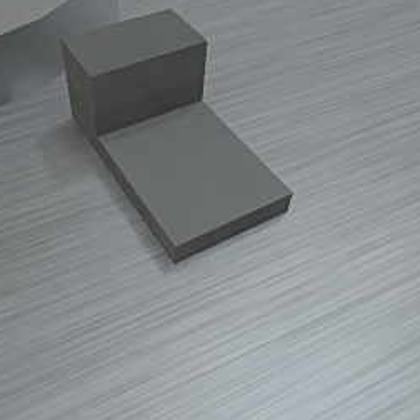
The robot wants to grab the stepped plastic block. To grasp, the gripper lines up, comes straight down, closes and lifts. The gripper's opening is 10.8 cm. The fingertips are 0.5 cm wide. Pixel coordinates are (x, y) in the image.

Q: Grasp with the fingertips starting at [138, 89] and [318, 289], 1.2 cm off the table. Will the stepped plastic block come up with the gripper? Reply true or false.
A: false
